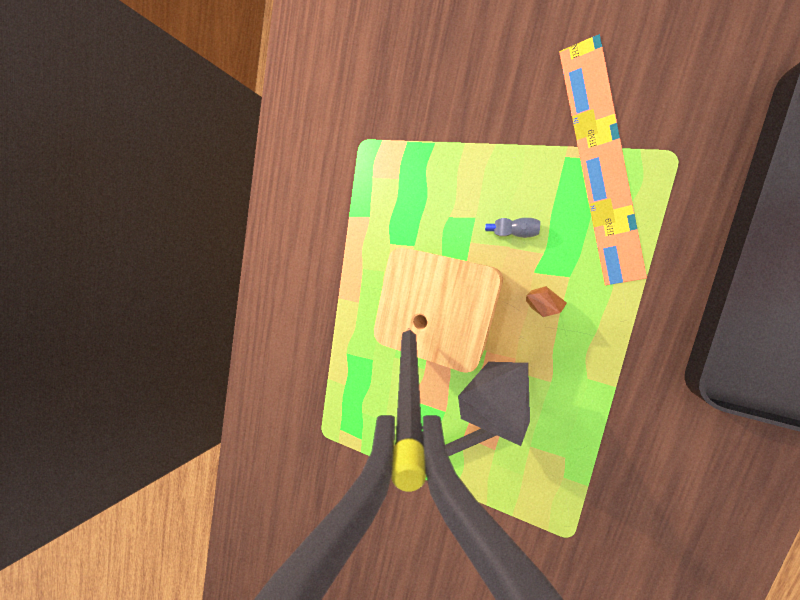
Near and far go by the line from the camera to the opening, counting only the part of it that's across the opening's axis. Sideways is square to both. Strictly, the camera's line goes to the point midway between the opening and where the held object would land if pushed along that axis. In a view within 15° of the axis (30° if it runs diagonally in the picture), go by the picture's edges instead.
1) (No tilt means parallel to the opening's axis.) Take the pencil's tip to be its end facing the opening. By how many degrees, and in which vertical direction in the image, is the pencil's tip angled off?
19° up
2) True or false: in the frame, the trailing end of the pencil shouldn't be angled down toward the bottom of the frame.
True
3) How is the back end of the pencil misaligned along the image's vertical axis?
Tilted down
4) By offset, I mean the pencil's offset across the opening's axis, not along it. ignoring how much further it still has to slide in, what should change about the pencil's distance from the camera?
make it closer
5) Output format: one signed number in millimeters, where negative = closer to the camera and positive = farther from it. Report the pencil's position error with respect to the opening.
4.2
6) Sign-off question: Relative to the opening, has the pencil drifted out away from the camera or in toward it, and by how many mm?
Out away from the camera, 4.2 mm
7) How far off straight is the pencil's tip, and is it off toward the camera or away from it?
12°, away from the camera
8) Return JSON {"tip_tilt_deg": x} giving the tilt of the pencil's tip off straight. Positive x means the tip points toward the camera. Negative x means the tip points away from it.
{"tip_tilt_deg": -12}
